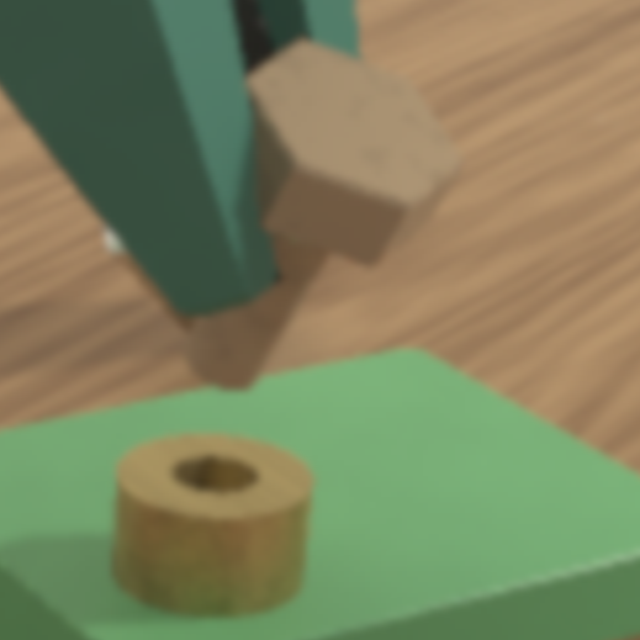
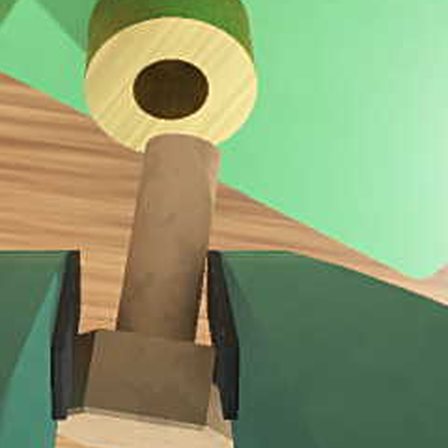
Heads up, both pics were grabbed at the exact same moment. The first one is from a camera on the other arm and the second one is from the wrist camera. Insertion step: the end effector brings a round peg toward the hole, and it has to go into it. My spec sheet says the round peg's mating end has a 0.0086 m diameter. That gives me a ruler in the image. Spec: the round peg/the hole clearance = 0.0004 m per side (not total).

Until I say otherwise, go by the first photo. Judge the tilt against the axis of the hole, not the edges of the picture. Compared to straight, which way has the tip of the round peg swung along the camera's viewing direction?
Away from the camera
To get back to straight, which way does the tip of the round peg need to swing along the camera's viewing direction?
Toward the camera
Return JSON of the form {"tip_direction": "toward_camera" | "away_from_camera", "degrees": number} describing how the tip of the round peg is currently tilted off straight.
{"tip_direction": "away_from_camera", "degrees": 19}
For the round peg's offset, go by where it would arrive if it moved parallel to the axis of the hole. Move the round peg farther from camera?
No
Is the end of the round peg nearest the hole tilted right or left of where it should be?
left
